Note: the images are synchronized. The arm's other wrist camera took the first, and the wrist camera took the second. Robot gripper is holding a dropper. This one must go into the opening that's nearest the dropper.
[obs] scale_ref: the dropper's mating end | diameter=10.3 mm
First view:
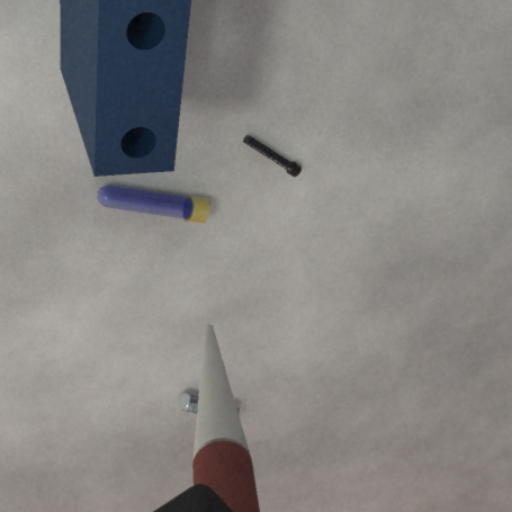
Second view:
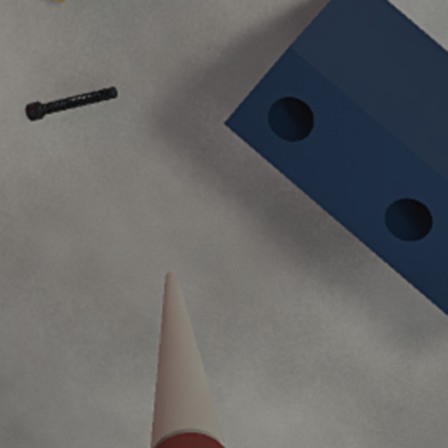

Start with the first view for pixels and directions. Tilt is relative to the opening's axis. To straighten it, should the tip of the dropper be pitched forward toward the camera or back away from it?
The tip should be pitched forward toward the camera.
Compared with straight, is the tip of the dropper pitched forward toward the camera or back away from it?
The tip is pitched back away from the camera.
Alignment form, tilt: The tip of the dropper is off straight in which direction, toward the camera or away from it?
The tip is off straight by 22° away from the camera.
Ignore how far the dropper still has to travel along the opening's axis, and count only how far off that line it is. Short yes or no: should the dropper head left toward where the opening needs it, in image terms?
No
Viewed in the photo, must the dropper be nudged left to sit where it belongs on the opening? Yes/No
No
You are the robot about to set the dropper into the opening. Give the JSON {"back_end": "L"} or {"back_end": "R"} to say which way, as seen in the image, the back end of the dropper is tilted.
{"back_end": "L"}
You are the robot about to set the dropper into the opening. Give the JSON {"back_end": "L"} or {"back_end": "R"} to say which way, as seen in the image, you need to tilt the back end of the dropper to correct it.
{"back_end": "R"}
